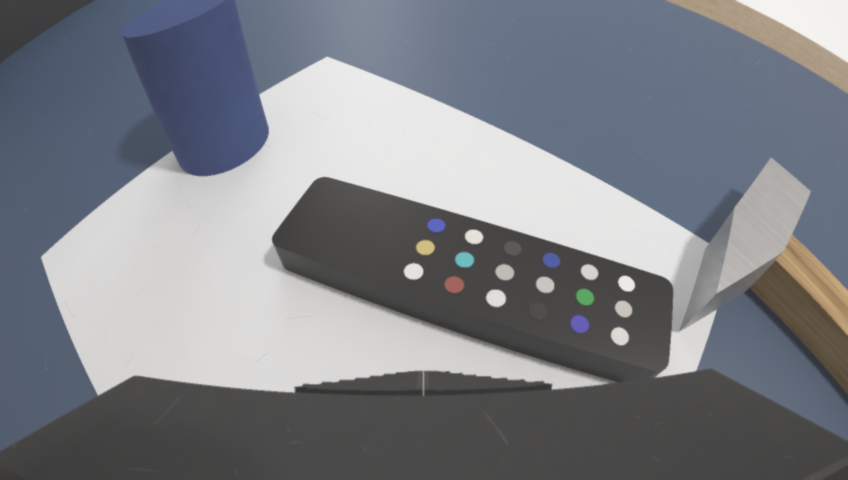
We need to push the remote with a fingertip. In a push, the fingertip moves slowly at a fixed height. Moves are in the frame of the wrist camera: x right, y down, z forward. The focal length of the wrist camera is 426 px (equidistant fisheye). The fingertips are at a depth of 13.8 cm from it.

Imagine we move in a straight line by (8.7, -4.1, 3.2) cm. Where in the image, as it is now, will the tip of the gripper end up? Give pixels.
(625, 264)

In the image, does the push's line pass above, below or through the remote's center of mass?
Below it

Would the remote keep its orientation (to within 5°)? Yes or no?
No

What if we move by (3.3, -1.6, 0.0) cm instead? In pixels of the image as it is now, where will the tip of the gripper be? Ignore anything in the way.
(522, 345)

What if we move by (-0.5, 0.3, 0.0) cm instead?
(409, 401)
